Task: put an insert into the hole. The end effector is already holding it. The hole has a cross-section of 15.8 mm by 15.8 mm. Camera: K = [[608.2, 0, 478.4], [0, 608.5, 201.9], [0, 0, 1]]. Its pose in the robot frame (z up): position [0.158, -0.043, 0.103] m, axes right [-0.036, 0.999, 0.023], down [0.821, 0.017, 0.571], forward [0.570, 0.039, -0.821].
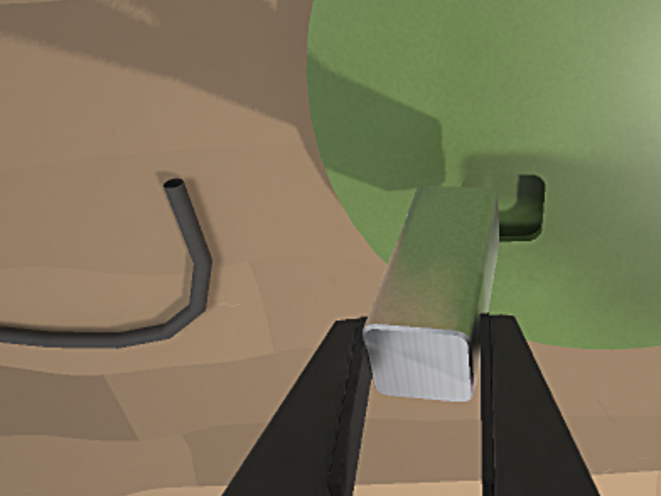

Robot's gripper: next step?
Swing the insert's back end 9.0° right, pivoting on its tip. Roll it 2.2° clockwise, as seen from its back end. Move the insert 8.0 mm right and 6.8 mm away from the camera. Then push it straight in.
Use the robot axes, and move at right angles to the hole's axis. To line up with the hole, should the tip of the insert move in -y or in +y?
+y
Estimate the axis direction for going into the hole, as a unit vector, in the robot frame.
[0.00, 0.00, -1.00]
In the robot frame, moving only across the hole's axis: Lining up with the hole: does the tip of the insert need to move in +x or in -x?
+x
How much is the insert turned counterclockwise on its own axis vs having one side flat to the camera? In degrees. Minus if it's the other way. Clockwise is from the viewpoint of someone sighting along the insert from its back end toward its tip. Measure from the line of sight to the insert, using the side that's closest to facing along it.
14.7
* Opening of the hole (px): (502, 209)
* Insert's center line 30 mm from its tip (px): (421, 359)
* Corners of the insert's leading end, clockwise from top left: (417, 185), (495, 189), (497, 250), (424, 246)
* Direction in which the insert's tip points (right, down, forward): [0.13, -0.58, 0.80]
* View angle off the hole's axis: 35.7°
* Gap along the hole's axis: 11.7 mm
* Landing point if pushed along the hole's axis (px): (458, 181)
